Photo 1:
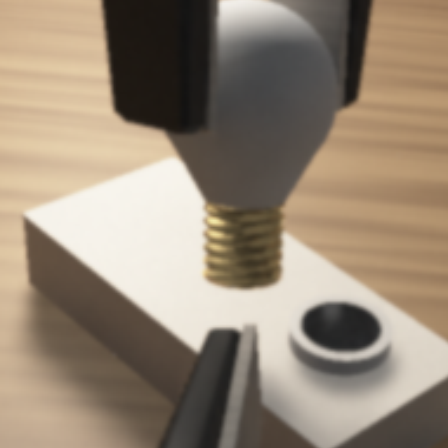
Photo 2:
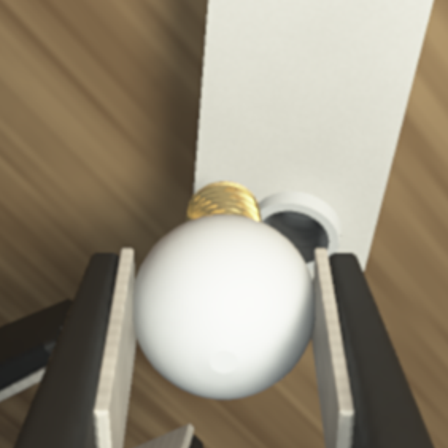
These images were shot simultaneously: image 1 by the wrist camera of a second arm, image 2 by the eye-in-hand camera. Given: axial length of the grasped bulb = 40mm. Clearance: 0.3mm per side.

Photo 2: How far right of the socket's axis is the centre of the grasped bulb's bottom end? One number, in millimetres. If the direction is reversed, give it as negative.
-12.3

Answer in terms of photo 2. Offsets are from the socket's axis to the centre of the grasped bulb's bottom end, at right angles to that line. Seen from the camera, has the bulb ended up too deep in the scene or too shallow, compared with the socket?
Too shallow

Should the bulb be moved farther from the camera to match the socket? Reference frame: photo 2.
Yes

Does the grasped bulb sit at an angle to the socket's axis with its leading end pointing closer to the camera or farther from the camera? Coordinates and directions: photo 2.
farther

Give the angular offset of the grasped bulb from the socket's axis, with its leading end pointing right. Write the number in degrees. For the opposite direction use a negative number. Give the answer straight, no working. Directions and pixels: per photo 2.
-10
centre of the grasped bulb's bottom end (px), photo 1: (242, 277)
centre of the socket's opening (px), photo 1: (341, 326)
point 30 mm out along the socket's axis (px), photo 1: (361, 155)
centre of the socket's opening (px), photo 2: (293, 238)
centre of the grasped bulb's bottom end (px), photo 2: (224, 212)
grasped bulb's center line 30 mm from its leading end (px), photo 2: (224, 318)
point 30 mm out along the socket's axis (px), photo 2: (259, 371)
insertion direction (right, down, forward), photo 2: [0.22, -0.68, 0.70]
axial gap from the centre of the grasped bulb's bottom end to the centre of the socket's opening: 8.2 mm
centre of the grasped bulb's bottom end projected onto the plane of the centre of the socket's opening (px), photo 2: (234, 180)
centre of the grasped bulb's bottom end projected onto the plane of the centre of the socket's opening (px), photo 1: (240, 321)
